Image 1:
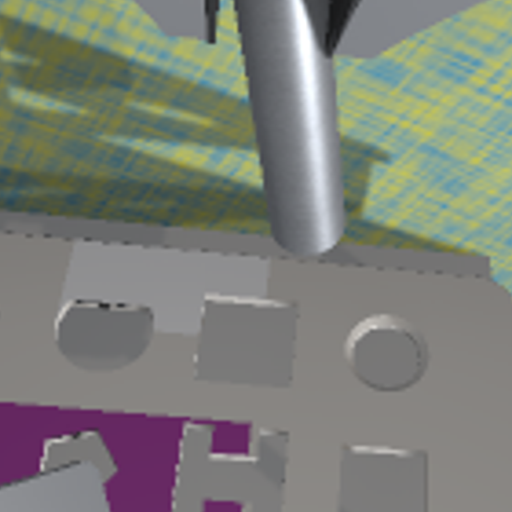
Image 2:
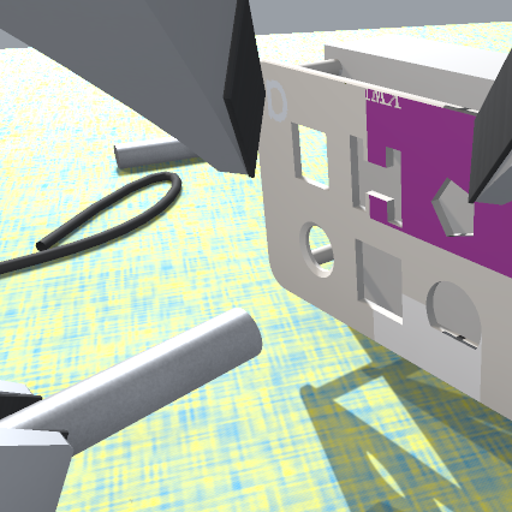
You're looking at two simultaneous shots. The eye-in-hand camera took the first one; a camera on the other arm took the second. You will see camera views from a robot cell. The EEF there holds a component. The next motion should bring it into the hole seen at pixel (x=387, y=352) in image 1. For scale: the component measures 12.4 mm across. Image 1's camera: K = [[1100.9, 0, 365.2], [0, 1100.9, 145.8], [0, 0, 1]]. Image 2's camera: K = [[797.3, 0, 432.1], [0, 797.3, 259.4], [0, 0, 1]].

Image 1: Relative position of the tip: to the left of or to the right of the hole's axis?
Left

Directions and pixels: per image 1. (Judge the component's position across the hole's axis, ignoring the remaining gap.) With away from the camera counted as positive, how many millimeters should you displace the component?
-2.9 mm

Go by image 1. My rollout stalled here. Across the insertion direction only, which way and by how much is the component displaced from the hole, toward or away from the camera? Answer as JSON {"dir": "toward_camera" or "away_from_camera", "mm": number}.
{"dir": "away_from_camera", "mm": 2.9}

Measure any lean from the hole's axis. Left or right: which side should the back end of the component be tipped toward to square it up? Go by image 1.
Right

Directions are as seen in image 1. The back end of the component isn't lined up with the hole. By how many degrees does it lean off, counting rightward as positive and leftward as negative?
-7.9°
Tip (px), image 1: [308, 223]
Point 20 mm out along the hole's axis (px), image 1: [401, 299]
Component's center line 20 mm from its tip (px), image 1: [299, 147]
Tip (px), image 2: [244, 332]
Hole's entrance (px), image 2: [316, 249]
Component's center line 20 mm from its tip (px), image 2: [170, 370]
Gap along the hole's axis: 33.2 mm
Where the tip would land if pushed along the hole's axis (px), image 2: [357, 287]
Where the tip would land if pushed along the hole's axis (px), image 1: [296, 320]
